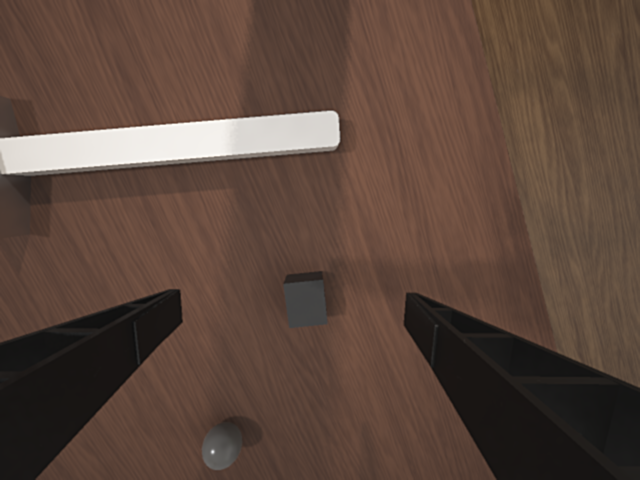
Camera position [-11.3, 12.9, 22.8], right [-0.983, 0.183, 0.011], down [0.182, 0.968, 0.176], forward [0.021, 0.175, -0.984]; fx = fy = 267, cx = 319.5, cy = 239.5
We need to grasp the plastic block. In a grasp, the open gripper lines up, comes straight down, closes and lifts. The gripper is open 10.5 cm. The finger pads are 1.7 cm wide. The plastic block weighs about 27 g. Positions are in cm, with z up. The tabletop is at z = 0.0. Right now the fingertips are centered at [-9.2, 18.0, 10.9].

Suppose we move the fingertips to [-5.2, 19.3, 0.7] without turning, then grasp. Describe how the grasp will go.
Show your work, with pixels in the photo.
Open fingertips: [199, 278] and [322, 280]
Their height above the table: 0.7 cm
Way in: a finger hits the plastic block at [322, 297].
Answer: A finger hits the plastic block on the way in.

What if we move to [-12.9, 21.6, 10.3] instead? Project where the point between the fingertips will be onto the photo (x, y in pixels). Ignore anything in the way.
[378, 354]

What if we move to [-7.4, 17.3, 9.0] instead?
[262, 286]
